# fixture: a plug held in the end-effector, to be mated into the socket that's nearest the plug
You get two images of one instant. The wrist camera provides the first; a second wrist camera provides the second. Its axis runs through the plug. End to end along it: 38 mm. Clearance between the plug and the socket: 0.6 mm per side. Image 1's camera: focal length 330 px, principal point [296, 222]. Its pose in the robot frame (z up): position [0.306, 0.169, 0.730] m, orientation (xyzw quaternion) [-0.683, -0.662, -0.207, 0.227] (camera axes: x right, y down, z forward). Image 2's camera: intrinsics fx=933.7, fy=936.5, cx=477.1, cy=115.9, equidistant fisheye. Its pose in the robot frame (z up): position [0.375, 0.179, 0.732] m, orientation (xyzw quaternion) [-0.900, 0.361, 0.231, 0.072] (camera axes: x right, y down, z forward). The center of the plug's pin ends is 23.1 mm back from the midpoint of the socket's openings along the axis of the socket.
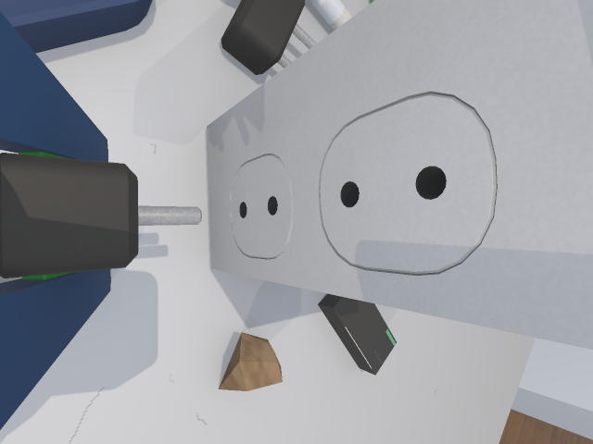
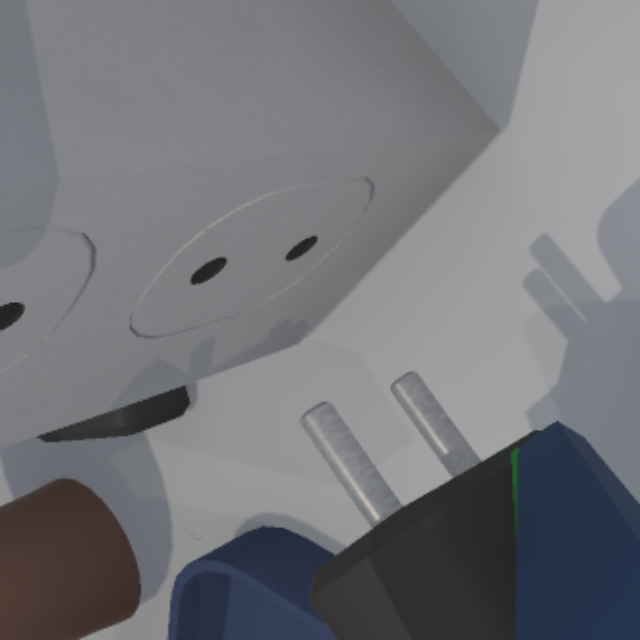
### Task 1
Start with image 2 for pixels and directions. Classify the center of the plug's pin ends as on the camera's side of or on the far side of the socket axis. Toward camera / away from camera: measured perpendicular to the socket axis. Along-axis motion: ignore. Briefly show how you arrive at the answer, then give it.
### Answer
Image 2: tip at [360, 393], socket at [257, 259]
Image 1: tip at [184, 215], socket at [256, 208]
Let g be the gap along the axis, d the offset away from image 2's camera, and s the offset to the right in image 2
s ≈ 0.6 mm
In image 2 it looks 21.0 mm out along the axis: 0.95 g + 0.32 d = 21.0
In image 1 it looks 2.2 mm across the axis (down is positive): -0.57 d + 0.82 s = 2.2
Solving: g = 23.1 mm, d = -3.0 mm
Final answer: Camera's side

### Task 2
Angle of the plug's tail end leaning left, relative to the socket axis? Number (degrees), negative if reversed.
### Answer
2

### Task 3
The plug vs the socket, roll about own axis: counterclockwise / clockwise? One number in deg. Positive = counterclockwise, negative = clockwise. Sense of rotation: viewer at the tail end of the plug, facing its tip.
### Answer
-3
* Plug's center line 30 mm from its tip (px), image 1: [45, 215]
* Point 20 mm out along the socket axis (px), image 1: [193, 207]
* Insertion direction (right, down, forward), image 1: [0.81, -0.02, 0.58]
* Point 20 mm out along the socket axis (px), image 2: [344, 379]
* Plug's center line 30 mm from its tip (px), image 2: [502, 590]
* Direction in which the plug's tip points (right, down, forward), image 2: [-0.59, -0.73, 0.35]
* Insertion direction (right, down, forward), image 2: [-0.62, -0.73, 0.30]
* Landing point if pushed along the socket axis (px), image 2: [257, 250]
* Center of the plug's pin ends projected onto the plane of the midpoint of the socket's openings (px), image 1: [260, 215]

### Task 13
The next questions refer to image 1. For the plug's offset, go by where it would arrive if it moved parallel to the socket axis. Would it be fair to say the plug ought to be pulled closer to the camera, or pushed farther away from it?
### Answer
pushed

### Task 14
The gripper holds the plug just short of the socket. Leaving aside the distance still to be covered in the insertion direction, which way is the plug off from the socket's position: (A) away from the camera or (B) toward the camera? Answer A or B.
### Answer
B
